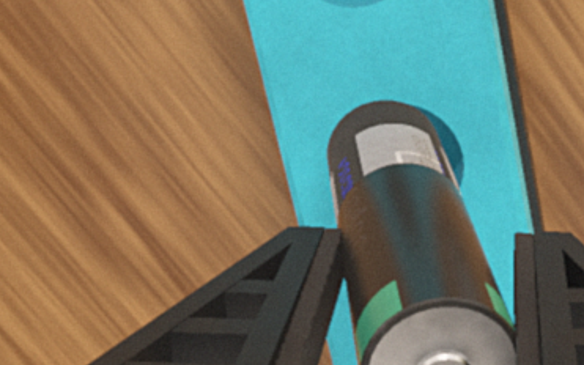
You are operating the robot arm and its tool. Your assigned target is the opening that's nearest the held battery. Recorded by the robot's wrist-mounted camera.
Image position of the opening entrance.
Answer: (398, 165)
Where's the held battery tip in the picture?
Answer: (383, 152)
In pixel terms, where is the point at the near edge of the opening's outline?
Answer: (415, 105)
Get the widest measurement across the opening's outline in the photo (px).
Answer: 131
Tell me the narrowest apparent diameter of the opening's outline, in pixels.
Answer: 121
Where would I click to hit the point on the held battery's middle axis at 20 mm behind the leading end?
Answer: (401, 220)
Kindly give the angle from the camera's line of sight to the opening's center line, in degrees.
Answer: 20.8
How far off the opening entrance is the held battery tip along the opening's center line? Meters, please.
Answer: 0.0048 m
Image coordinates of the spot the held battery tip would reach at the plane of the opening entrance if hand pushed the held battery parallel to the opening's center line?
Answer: (386, 139)
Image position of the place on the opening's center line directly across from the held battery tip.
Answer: (395, 178)
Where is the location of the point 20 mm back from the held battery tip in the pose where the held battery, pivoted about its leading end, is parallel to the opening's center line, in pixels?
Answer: (365, 212)
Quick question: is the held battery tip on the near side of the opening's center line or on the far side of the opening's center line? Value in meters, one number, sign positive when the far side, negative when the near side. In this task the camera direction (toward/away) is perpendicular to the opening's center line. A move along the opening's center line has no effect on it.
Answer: -0.0030
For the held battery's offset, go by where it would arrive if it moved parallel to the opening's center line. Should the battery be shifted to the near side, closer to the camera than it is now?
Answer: No
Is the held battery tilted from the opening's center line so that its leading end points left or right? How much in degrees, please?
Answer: 11.8° left
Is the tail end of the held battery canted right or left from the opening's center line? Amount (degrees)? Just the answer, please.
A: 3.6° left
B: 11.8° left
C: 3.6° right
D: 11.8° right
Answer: D
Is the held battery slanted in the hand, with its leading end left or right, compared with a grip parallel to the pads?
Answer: left
